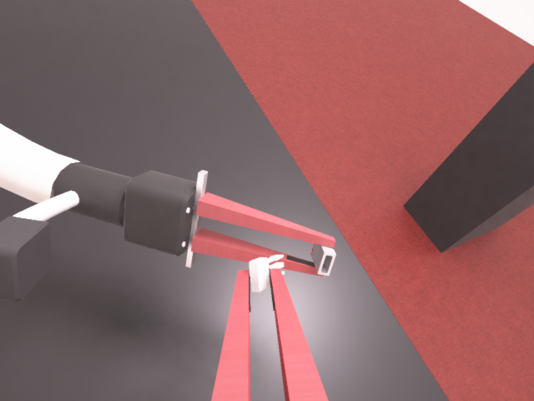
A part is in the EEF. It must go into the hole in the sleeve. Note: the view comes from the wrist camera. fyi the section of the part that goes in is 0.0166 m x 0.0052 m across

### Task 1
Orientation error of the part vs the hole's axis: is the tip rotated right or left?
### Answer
right

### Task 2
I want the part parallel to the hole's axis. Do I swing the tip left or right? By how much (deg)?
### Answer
20° left
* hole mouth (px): (326, 264)

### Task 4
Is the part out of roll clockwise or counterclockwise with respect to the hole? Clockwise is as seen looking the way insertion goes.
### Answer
counterclockwise

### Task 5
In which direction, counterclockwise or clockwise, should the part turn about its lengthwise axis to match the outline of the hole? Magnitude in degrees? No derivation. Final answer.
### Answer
21° clockwise

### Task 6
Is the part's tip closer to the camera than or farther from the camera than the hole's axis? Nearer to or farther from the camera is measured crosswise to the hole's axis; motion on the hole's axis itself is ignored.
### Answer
closer
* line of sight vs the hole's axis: 36°
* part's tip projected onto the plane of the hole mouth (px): (279, 253)

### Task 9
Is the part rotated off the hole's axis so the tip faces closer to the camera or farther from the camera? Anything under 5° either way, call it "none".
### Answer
farther

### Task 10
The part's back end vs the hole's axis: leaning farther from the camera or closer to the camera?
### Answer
closer
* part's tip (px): (280, 264)
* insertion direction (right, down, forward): [-0.04, -0.36, 0.93]
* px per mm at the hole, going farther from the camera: 1.0

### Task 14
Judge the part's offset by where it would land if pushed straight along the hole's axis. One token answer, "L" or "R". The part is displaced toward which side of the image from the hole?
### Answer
L

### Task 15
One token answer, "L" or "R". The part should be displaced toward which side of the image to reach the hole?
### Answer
R
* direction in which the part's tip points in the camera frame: [0.43, 0.01, 0.91]
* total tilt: 35°
